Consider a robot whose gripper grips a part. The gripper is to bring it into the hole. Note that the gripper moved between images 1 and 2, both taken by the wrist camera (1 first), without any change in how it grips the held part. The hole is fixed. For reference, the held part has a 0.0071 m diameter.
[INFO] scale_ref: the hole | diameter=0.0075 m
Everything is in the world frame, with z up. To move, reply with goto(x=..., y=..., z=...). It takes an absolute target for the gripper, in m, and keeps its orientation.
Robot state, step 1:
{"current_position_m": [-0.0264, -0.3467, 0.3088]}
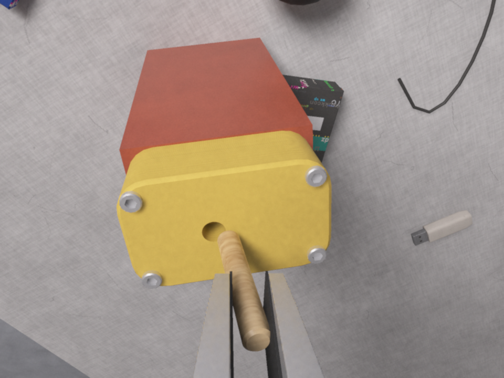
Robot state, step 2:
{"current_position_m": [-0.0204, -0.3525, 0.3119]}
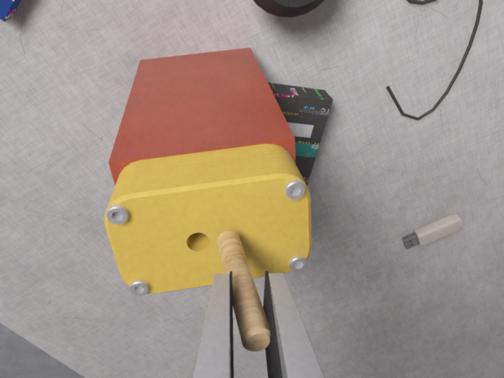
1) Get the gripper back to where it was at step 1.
goto(x=-0.0264, y=-0.3467, z=0.3088)
